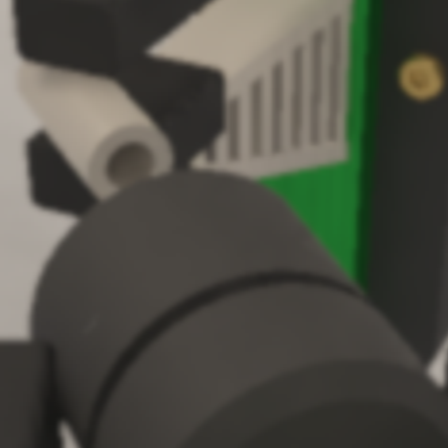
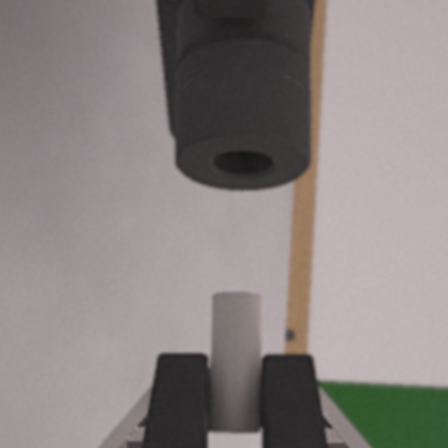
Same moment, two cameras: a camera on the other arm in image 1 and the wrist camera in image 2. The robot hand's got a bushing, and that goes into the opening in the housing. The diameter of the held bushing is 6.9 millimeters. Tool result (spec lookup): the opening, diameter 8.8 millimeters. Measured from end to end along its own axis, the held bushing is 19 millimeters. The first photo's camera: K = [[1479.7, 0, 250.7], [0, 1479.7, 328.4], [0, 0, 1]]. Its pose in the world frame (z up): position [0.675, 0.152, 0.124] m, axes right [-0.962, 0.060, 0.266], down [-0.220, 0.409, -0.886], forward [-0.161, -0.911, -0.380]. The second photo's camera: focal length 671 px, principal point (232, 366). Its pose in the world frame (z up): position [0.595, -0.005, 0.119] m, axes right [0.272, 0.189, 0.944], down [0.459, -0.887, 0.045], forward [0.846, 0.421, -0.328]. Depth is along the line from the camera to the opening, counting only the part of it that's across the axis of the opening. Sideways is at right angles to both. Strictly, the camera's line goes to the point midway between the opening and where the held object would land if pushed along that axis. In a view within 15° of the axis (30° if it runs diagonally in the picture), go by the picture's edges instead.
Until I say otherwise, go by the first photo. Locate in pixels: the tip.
(130, 166)
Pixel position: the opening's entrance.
(174, 301)
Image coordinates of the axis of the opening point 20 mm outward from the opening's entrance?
(89, 168)
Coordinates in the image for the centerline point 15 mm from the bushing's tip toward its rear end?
(67, 92)
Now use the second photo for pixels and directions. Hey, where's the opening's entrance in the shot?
(242, 166)
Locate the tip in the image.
(237, 296)
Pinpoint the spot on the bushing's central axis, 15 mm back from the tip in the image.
(234, 406)
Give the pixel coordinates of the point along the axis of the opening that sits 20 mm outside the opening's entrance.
(240, 301)
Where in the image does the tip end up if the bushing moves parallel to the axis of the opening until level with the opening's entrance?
(239, 155)
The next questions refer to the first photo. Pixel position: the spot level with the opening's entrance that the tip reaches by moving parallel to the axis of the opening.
(221, 297)
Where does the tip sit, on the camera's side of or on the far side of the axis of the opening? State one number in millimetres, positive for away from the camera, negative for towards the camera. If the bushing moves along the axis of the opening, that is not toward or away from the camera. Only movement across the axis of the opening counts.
2
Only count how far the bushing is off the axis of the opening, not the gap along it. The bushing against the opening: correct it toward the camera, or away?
toward the camera
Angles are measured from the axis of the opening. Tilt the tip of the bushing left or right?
Left
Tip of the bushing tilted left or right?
Right
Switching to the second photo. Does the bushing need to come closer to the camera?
No.
